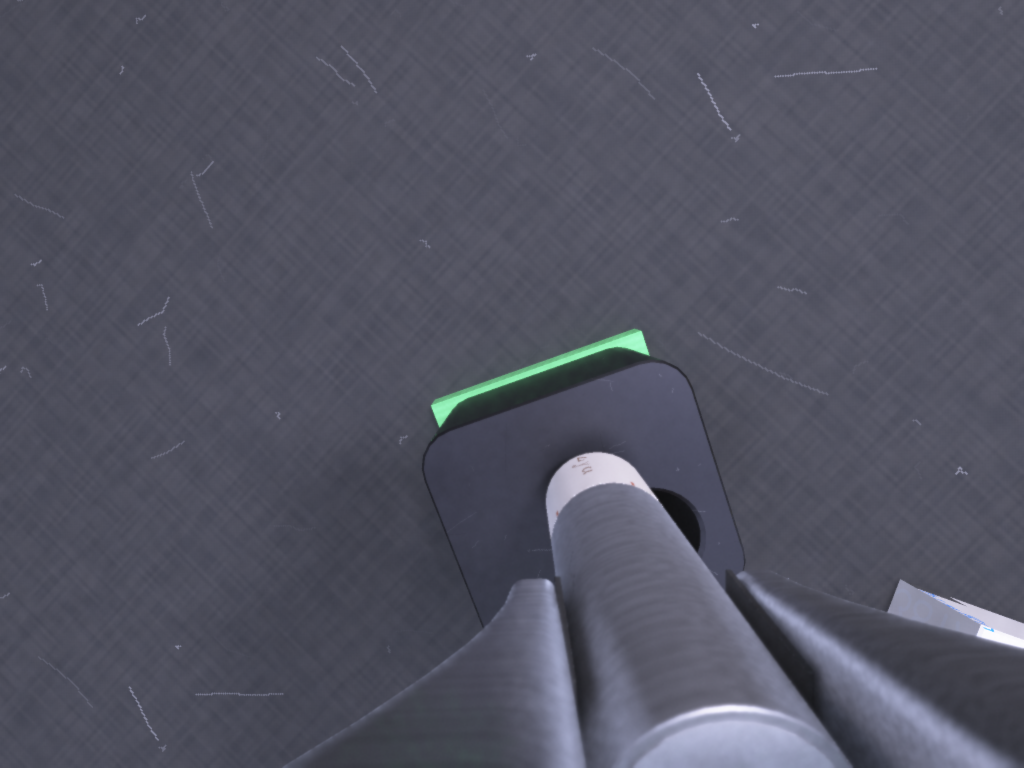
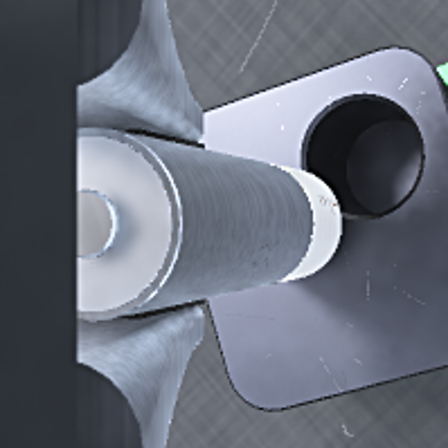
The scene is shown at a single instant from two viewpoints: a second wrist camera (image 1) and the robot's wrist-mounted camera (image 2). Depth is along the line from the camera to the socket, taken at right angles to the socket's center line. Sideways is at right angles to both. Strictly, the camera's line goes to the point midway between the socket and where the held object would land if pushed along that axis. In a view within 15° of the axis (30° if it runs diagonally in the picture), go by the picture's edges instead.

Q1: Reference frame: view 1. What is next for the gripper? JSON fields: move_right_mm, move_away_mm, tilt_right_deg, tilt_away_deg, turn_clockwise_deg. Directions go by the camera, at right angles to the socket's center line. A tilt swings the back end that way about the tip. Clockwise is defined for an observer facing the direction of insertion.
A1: {"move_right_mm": 6.8, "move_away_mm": 16.8, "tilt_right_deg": 0, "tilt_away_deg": 0, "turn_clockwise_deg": 0}
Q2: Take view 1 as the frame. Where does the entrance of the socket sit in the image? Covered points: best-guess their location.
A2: [651, 540]
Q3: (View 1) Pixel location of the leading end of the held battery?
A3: [596, 500]
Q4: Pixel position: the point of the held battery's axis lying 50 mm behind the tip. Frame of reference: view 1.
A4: [659, 659]
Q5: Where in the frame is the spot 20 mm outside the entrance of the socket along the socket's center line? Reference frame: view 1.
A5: [677, 587]
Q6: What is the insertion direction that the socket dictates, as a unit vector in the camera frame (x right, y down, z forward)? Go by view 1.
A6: [0.02, -0.14, 0.99]
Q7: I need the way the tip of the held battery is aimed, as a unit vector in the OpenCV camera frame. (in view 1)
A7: [0.02, -0.14, 0.99]
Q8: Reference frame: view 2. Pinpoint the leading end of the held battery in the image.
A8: [288, 223]
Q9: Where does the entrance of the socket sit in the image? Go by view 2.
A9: [361, 157]
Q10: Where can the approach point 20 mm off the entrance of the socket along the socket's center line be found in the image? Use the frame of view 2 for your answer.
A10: [336, 147]
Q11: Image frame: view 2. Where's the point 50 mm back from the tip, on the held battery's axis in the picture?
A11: [171, 223]
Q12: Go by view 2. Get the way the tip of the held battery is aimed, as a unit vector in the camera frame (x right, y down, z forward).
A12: [0.23, 0.00, 0.97]
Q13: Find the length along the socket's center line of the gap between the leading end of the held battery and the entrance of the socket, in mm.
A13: 7.1 mm
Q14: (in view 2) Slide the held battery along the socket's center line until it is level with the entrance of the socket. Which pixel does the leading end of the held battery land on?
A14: [299, 223]
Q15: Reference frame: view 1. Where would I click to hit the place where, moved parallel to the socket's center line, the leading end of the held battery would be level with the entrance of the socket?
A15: [591, 489]
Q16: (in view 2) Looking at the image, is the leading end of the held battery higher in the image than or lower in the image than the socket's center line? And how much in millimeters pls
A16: Lower, 13.0 mm
